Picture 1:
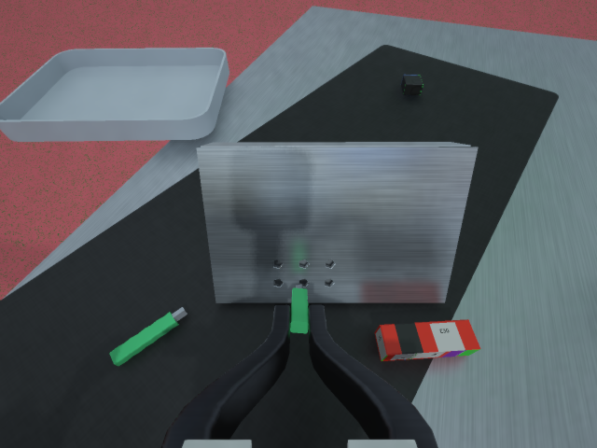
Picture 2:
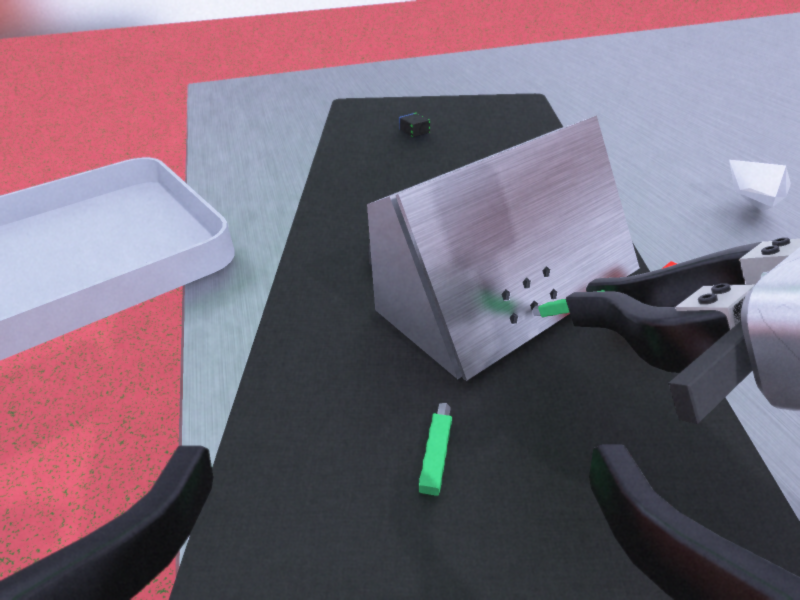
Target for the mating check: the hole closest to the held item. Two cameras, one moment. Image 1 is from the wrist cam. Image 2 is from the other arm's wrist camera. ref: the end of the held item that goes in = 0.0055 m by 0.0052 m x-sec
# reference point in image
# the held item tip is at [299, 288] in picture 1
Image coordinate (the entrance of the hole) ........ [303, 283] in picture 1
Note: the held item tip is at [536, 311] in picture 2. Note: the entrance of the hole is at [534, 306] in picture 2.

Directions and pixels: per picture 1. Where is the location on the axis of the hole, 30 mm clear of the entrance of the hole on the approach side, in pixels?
[304, 315]
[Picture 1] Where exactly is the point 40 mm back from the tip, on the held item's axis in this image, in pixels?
[299, 324]
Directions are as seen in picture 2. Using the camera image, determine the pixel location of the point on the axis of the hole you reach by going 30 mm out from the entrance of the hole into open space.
[581, 306]
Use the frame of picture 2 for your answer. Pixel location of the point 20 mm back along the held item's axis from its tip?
[564, 306]
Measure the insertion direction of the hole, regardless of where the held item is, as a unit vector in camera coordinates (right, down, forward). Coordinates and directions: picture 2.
[-0.51, 0.00, 0.86]
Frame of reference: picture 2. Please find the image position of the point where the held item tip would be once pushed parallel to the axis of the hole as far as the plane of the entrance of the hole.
[532, 311]
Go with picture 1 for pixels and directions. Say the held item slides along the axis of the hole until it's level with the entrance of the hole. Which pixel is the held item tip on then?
[299, 285]
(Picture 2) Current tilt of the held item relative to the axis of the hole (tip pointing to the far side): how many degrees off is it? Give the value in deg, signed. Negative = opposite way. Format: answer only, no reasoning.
4
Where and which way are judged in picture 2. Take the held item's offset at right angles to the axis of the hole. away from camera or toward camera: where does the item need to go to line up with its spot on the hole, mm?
away from camera, 1 mm
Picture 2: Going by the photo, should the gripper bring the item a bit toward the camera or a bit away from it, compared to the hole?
A bit away from the camera, 1 mm.
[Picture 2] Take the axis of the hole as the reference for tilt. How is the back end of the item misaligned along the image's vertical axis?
Tilted up
